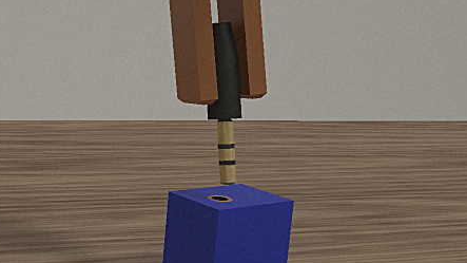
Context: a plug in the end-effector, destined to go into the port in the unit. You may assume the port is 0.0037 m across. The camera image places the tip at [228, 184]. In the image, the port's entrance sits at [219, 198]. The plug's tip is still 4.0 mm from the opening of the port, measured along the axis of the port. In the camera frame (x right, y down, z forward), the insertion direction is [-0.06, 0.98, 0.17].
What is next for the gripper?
Swing the plug's top 8 degrees right and 8 degrees to the near side, pivoting on its tip. Shift the plug 1.5 mm left and 2.7 mm to the far side. Then push it straight in.
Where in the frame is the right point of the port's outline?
[228, 199]
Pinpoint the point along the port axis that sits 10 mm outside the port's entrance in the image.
[224, 153]
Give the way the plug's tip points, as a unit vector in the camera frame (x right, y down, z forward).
[0.06, 1.00, 0.02]
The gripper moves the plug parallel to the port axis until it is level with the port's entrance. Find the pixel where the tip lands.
[226, 202]
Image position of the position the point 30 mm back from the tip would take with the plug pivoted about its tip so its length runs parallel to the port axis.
[241, 44]
